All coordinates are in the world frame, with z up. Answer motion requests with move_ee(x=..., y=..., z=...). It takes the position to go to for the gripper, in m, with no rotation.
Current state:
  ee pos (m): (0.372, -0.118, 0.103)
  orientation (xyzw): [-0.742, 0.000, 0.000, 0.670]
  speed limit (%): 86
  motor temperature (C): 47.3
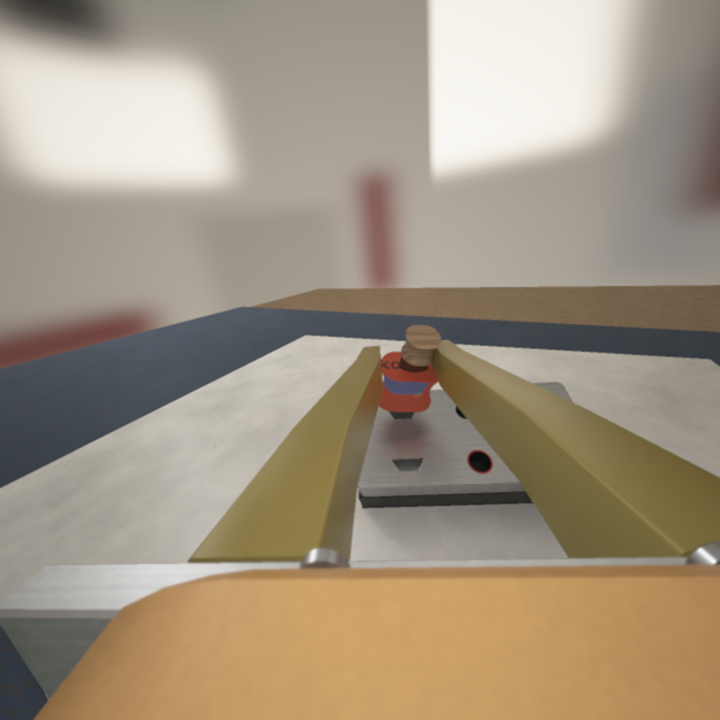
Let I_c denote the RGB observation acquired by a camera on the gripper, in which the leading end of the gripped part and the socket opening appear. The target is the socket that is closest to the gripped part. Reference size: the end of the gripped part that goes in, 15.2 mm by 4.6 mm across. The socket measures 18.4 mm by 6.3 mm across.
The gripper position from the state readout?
(0.372, -0.118, 0.103)

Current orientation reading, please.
[-0.742, 0.000, 0.000, 0.670]
